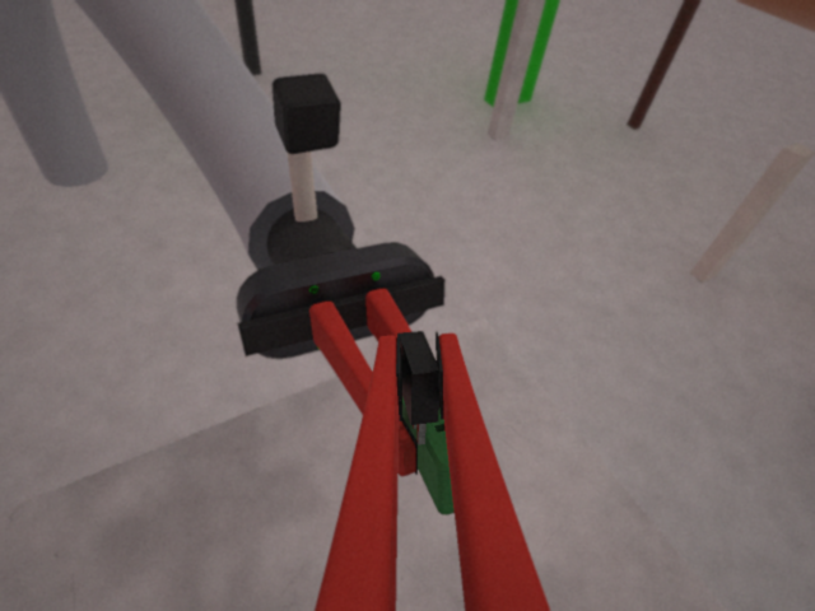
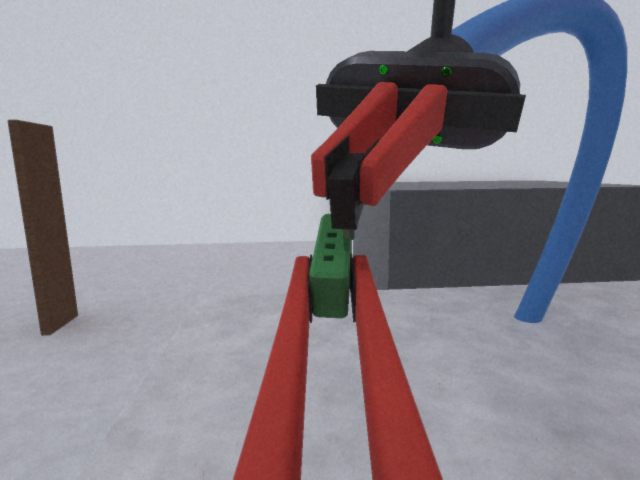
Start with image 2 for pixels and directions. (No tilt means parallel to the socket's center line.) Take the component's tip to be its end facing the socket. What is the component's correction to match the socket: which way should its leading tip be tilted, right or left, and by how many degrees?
Left, 3 degrees
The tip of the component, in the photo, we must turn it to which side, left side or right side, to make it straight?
left
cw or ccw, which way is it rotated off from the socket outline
cw
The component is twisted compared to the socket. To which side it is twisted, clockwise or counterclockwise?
Clockwise
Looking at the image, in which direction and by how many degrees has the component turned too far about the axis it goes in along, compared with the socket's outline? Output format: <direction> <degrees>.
clockwise 8
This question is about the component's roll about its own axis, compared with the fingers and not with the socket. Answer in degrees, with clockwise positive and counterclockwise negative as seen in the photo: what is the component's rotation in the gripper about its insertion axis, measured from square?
-10°
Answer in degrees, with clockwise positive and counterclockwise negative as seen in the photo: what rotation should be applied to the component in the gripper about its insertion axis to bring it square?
+10°
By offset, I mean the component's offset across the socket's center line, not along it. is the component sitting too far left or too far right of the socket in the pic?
too far right
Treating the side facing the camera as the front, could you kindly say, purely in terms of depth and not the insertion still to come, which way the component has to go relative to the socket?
Toward the front
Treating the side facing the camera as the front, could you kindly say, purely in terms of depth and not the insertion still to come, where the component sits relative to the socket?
Behind it
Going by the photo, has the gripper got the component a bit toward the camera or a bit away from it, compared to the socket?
A bit away from the camera, 4.4 mm.
